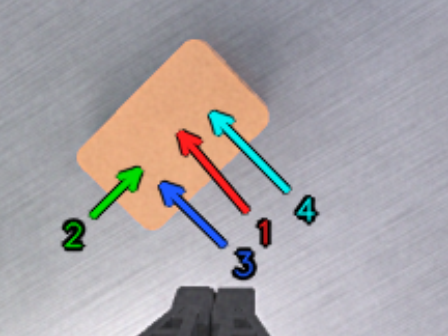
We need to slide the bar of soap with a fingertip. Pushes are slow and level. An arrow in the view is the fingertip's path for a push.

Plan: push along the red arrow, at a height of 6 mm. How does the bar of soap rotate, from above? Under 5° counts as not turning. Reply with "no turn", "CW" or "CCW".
no turn
